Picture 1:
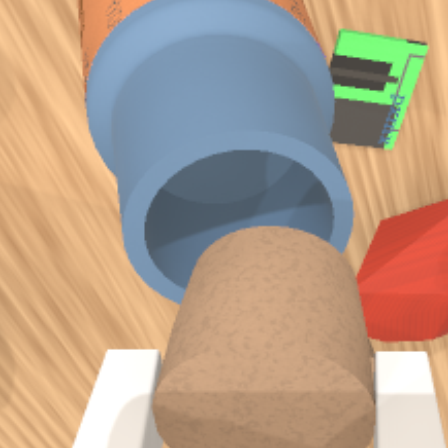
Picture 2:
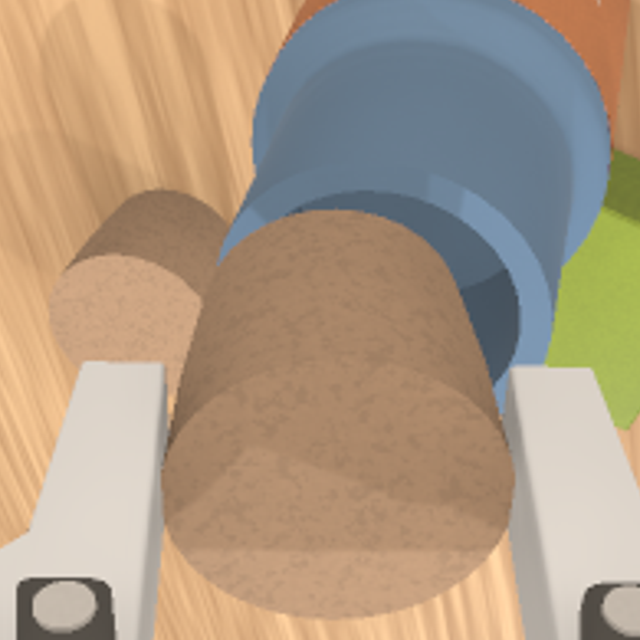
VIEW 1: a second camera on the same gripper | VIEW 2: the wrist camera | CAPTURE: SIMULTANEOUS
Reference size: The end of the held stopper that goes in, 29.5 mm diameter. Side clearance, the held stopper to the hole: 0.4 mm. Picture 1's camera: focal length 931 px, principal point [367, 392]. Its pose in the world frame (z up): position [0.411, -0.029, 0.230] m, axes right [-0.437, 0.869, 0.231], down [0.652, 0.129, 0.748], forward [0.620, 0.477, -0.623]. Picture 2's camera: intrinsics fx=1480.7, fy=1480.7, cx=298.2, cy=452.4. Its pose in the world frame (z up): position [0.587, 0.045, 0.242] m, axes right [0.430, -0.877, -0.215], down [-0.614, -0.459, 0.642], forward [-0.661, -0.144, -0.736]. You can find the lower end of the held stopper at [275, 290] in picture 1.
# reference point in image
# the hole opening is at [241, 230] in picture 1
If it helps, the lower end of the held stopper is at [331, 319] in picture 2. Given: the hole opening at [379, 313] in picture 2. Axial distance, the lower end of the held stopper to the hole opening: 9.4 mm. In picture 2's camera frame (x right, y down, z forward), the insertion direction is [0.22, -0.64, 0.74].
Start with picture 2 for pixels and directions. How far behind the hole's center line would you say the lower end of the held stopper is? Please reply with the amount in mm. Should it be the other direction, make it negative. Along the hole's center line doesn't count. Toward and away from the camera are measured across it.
-4.3
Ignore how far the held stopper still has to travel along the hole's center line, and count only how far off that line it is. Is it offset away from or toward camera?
Toward
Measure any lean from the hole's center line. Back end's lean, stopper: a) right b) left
a
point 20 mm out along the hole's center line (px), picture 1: [261, 317]
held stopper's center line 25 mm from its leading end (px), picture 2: [337, 488]
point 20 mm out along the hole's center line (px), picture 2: [344, 430]
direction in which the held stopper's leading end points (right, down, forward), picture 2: [0.00, -0.66, 0.75]
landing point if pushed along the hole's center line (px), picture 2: [349, 268]
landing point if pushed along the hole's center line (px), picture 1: [265, 251]
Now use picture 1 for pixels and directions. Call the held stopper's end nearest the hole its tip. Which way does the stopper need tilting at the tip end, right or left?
Left
